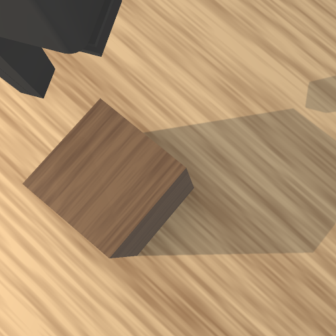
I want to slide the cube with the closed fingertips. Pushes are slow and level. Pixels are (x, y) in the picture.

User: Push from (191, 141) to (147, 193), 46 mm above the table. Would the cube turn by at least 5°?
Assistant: Yes
